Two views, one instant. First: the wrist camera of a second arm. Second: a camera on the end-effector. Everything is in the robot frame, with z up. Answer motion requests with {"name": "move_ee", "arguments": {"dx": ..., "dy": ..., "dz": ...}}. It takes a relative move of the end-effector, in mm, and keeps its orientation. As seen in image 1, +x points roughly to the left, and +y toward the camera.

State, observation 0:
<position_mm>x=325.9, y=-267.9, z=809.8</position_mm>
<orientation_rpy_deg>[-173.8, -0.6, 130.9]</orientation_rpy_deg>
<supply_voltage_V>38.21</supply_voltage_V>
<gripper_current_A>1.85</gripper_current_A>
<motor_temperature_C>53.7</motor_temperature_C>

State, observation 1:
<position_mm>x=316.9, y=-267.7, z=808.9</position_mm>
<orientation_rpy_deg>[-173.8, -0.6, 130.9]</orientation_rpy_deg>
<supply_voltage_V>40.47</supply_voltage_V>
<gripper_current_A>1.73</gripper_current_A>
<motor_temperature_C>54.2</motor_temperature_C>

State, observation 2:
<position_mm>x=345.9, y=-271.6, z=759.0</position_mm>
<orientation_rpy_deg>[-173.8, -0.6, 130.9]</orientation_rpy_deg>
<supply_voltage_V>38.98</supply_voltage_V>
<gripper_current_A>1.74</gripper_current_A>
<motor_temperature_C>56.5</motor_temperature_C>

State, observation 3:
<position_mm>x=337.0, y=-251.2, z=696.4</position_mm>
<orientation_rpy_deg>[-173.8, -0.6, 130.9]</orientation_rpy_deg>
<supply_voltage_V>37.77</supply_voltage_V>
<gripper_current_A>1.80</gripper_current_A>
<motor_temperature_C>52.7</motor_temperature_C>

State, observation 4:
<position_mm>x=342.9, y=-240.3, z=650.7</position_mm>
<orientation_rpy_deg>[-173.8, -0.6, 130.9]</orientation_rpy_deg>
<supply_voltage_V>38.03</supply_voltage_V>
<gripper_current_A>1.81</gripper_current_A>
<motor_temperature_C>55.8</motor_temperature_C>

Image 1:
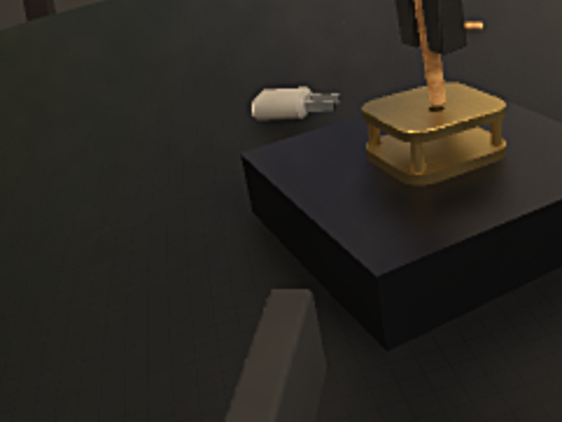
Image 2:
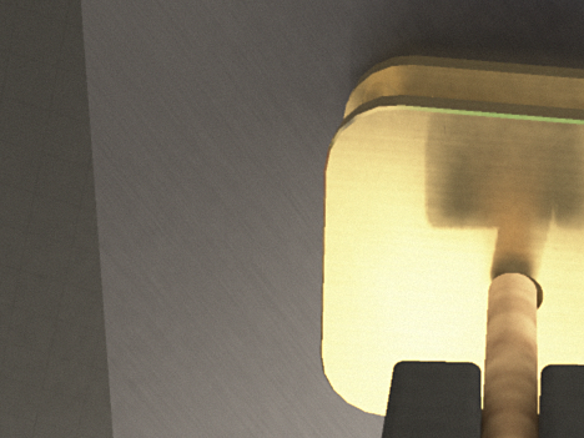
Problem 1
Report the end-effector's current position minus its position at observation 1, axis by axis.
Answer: x=26.0, y=27.4, z=-158.2
